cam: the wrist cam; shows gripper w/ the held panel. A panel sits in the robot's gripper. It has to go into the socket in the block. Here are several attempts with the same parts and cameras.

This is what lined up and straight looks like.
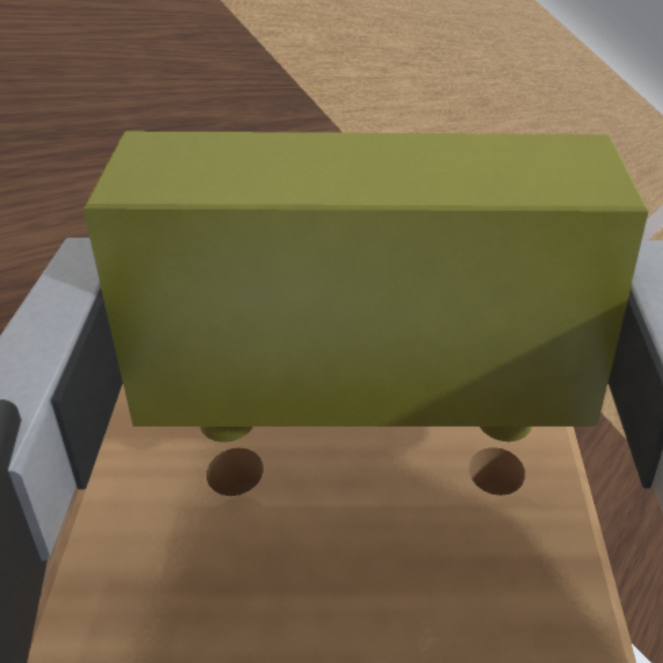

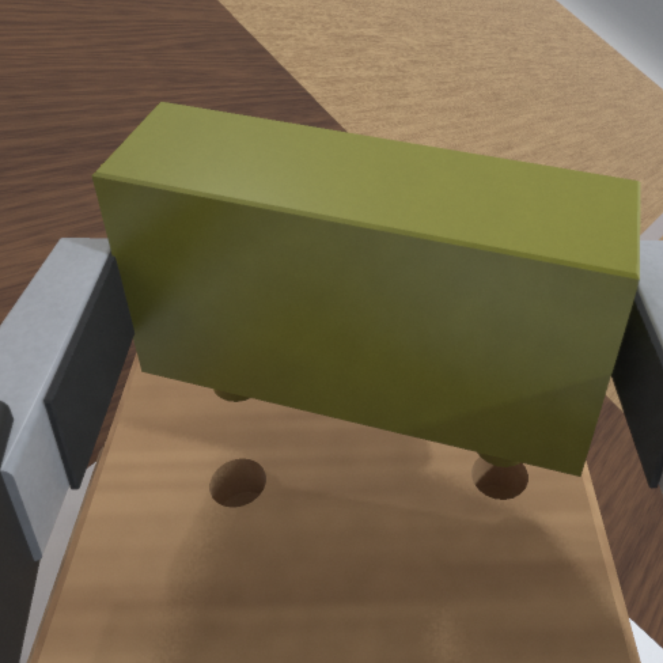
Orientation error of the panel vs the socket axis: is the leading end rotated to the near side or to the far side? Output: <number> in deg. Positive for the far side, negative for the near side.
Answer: 5
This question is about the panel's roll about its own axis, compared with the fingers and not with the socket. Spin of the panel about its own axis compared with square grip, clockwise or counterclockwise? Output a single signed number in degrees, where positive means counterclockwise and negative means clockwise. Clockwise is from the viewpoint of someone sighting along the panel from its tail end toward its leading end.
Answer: -16
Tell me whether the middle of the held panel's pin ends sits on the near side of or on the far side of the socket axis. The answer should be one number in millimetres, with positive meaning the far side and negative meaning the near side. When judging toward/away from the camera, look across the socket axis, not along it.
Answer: 2.7
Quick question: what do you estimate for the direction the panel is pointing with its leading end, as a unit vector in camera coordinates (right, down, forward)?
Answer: [-0.02, 0.80, 0.60]

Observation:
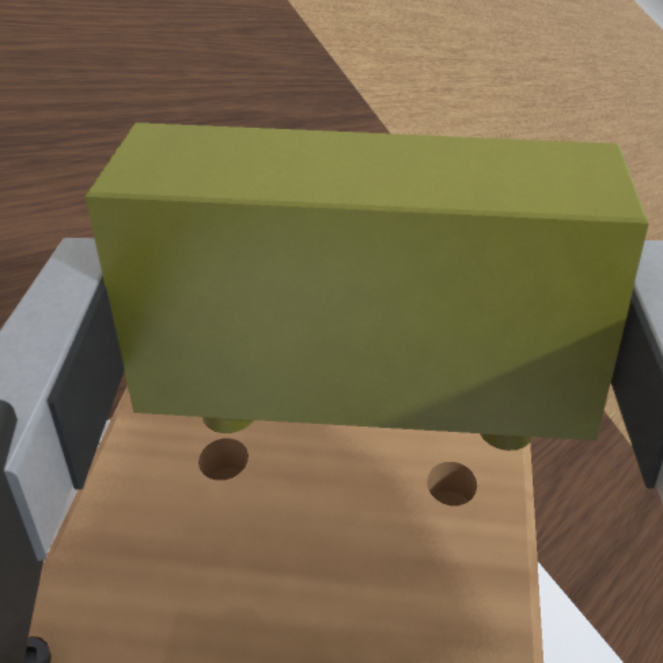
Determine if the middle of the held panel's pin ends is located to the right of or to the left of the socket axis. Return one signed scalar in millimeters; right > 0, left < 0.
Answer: 4.9
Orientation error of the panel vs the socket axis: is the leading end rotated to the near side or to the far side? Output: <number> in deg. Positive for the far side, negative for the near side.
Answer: -2
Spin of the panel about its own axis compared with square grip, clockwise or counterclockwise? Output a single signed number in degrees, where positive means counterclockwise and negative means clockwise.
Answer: -4
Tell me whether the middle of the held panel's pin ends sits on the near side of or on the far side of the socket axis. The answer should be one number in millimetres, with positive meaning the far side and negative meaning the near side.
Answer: -10.3
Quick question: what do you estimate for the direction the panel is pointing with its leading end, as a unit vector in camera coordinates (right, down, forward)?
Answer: [-0.01, 0.84, 0.54]

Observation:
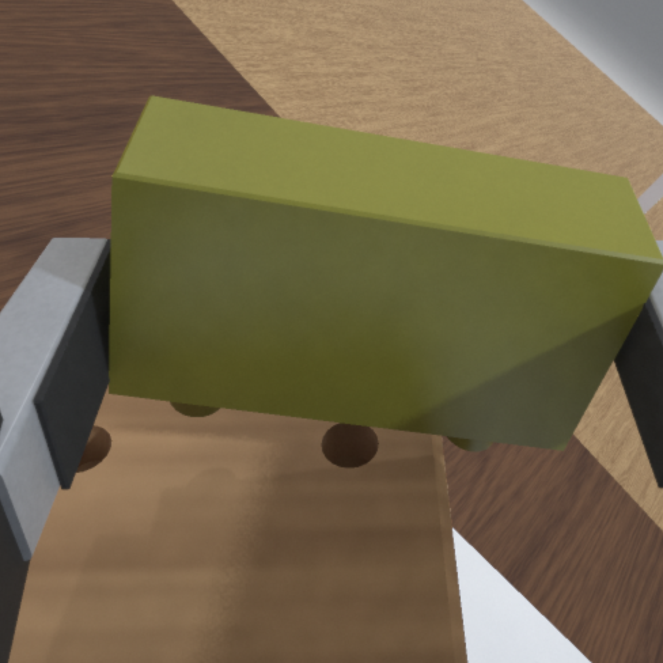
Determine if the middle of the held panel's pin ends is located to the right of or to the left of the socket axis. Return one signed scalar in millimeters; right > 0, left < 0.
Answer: 18.6
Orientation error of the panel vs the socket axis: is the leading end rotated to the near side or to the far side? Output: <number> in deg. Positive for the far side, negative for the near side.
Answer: 5
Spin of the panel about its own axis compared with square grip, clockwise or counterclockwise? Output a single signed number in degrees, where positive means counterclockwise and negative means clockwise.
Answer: 0
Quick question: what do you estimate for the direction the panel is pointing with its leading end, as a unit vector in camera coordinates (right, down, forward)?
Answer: [-0.21, 0.80, 0.56]

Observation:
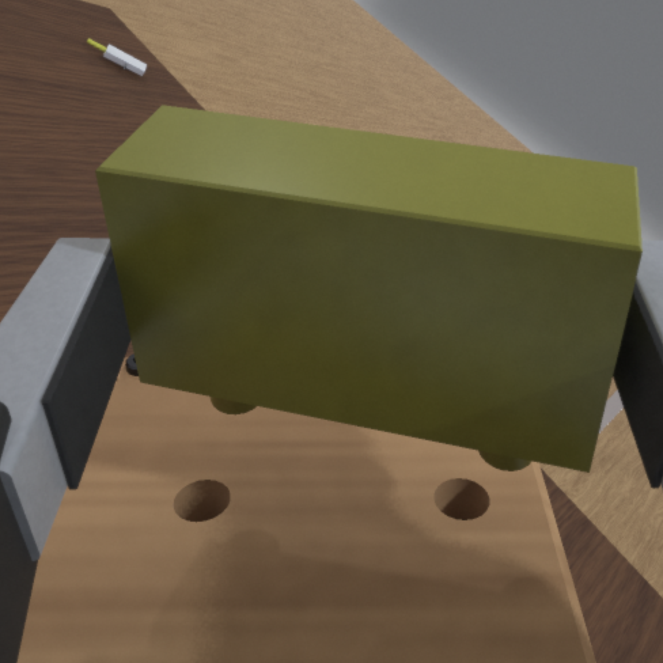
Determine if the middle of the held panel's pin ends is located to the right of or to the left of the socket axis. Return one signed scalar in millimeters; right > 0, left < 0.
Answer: 5.6
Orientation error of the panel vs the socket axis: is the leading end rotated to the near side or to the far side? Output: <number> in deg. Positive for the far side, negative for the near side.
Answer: 11
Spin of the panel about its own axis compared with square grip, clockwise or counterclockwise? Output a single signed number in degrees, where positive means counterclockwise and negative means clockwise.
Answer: -14
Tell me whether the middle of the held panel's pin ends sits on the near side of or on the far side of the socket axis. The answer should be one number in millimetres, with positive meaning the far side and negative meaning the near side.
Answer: -1.7
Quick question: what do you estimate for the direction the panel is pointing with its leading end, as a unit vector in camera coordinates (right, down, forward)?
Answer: [-0.01, 0.84, 0.54]

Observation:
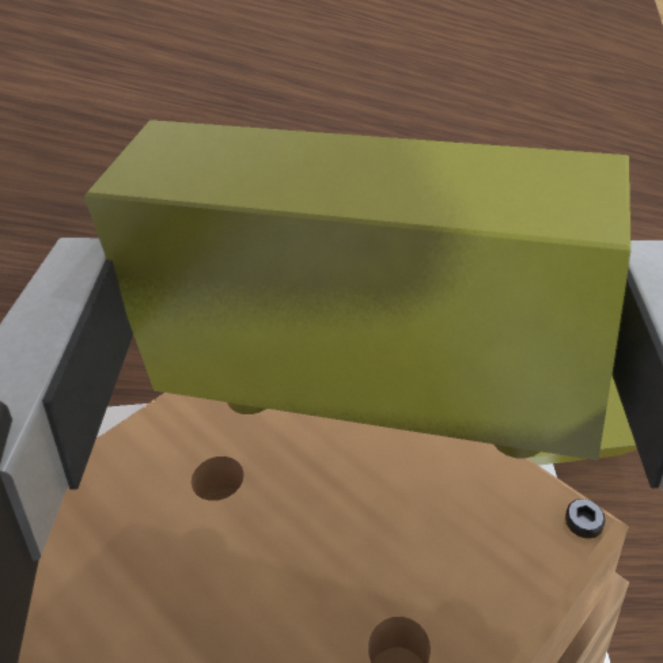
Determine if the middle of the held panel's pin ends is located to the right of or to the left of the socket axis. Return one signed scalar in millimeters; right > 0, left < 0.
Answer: 13.1
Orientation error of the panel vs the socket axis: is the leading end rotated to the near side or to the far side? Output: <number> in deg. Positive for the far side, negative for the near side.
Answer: 3
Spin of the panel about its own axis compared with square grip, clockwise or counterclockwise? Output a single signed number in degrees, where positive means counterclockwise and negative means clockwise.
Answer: -14
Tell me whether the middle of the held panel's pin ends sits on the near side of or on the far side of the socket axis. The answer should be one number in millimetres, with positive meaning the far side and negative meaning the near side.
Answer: 8.4
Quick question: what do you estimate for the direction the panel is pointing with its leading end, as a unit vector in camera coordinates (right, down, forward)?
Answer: [0.07, 0.81, 0.58]

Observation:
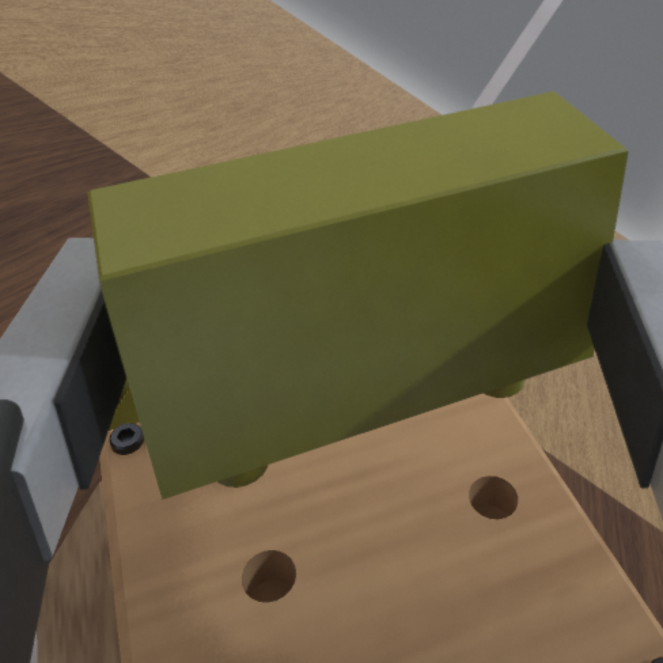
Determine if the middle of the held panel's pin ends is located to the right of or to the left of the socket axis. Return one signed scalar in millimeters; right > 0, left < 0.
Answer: -2.2
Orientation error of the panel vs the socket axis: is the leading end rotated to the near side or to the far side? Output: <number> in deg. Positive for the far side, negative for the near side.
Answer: 1
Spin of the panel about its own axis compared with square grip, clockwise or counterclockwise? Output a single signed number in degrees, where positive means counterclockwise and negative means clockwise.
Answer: 20
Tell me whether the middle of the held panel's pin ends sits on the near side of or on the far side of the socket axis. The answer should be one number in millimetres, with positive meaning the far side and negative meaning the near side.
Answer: -0.9
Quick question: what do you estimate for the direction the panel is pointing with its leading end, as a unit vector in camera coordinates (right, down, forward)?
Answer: [0.02, 0.84, 0.55]

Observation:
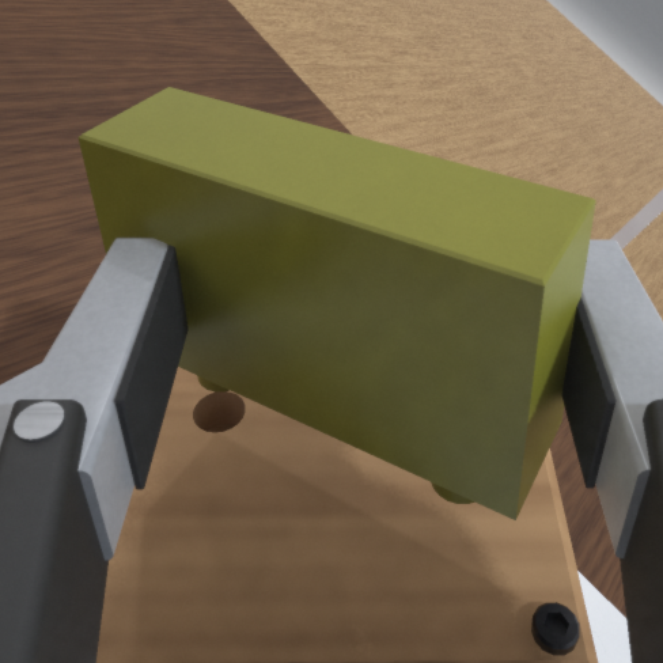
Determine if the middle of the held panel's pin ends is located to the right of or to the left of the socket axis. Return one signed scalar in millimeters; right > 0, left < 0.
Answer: -1.0
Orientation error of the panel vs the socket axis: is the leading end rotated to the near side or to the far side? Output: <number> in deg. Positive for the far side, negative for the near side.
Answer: -2
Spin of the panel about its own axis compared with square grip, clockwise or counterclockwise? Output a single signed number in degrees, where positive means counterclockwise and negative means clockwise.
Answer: -30
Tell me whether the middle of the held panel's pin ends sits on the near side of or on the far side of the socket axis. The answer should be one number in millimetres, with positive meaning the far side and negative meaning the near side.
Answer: -13.2
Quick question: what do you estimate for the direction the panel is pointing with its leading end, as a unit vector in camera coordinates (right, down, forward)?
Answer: [0.01, 0.85, 0.52]
